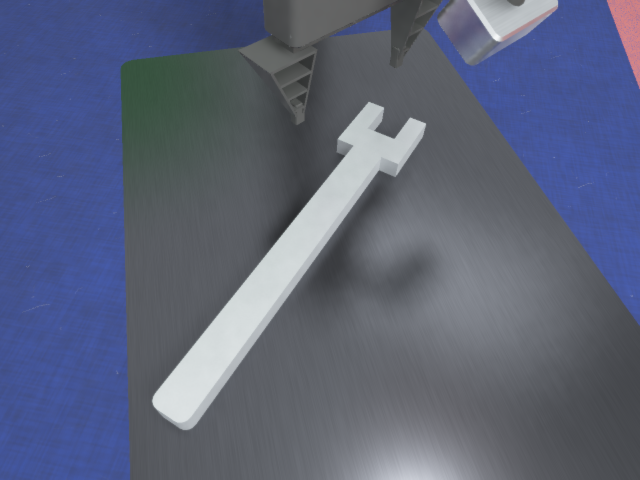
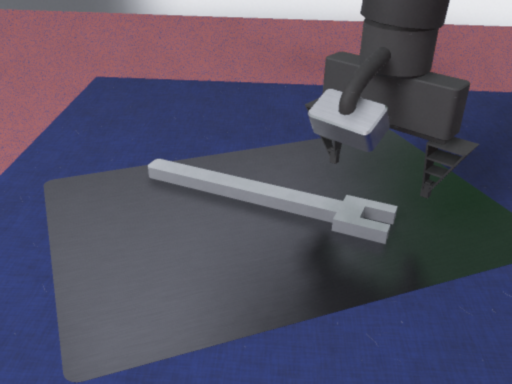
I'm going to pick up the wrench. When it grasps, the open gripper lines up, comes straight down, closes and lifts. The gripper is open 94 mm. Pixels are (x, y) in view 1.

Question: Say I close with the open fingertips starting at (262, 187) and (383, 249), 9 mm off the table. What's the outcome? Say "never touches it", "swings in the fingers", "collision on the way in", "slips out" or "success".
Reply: success
